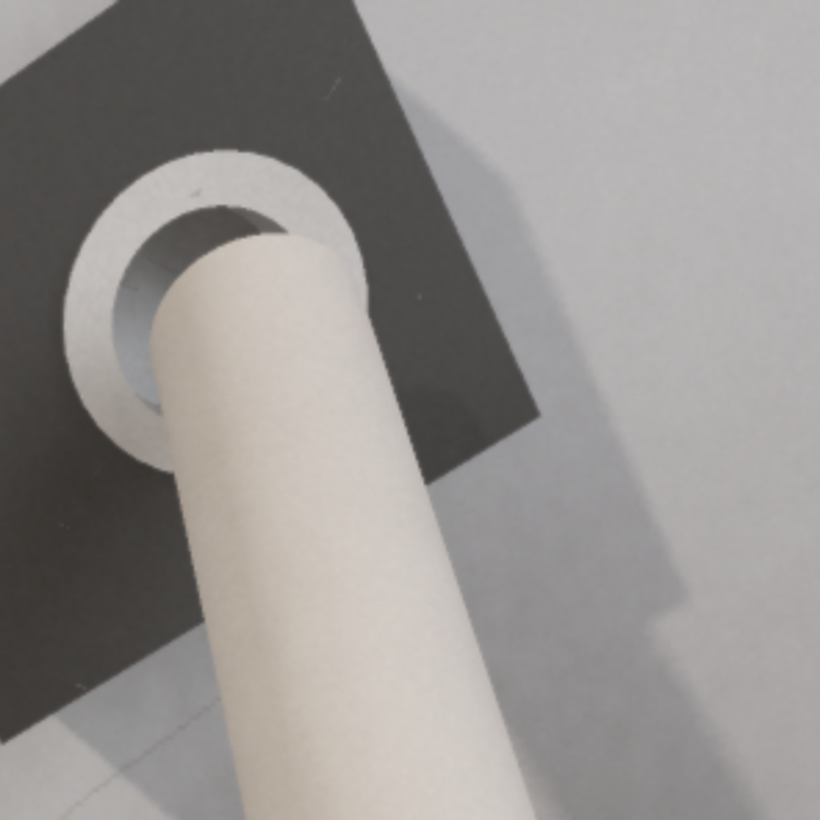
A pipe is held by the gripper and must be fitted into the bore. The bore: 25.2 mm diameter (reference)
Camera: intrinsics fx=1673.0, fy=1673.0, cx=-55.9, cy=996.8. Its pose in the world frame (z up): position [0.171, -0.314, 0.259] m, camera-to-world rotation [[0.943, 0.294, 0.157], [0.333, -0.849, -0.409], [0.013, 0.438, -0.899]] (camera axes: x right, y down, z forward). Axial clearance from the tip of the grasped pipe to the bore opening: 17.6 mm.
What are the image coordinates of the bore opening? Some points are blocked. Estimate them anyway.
(215, 320)
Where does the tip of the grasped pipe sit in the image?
(255, 332)
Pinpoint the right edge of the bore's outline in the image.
(319, 320)
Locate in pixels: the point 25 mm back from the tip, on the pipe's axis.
(294, 478)
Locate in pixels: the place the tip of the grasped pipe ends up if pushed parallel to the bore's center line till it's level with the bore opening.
(229, 321)
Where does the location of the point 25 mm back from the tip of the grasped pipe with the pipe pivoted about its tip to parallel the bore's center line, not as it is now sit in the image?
(300, 353)
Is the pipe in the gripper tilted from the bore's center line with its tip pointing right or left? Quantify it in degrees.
3° left
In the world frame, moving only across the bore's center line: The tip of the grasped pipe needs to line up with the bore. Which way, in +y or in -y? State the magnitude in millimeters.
0.5 mm -y
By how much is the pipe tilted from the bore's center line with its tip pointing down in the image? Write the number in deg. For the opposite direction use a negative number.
-30
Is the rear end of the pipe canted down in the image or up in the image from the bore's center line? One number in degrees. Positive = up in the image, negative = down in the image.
-30
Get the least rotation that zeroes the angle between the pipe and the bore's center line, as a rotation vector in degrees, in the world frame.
[-27, -13, 0]
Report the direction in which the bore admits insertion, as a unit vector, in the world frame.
[0.00, 0.00, -1.00]
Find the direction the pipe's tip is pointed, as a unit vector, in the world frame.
[-0.21, 0.45, -0.87]
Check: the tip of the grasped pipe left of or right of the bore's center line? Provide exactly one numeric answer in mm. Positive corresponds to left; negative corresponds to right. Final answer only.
-1.7
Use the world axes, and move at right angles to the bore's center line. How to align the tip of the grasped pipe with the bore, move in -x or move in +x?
-x
